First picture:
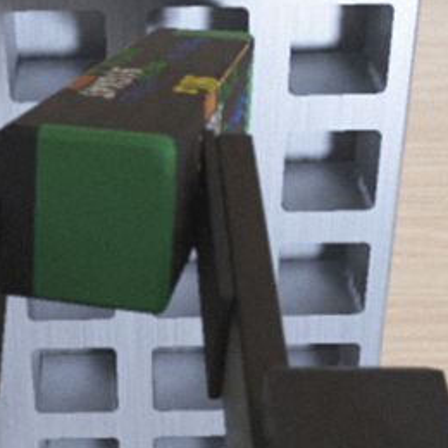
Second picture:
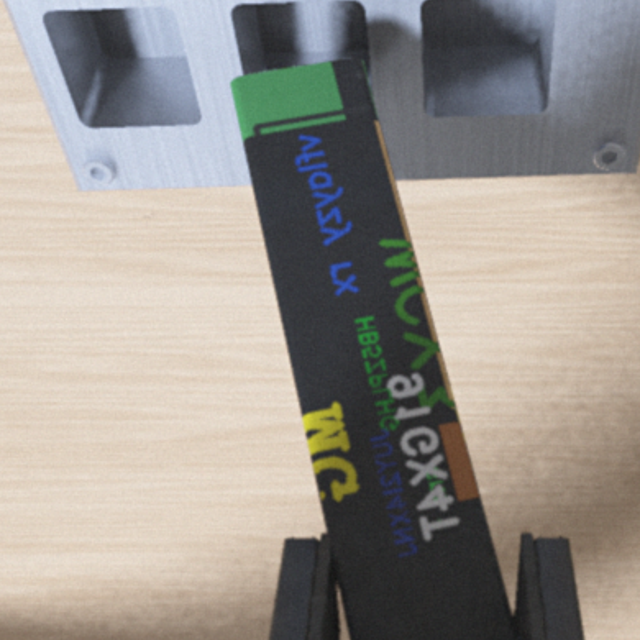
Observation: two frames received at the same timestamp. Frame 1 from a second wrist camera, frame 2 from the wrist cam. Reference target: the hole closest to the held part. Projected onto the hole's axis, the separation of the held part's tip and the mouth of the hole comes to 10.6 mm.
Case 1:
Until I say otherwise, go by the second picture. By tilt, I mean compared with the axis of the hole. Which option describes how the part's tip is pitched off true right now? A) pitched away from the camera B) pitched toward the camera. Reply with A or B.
B
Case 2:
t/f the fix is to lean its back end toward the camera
true
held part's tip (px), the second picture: (301, 108)
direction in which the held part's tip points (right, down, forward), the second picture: [-0.23, -0.92, 0.30]
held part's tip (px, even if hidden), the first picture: (202, 79)
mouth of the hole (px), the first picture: (198, 53)
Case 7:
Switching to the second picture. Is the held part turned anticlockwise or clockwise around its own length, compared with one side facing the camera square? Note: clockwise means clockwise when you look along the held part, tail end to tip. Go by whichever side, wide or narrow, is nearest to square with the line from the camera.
clockwise
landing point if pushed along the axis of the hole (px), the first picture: (197, 53)
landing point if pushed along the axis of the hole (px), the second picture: (305, 64)
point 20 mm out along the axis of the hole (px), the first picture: (206, 103)
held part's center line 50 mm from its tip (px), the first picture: (148, 141)
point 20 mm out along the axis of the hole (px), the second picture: (296, 149)
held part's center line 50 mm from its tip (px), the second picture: (378, 430)
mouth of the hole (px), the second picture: (305, 64)
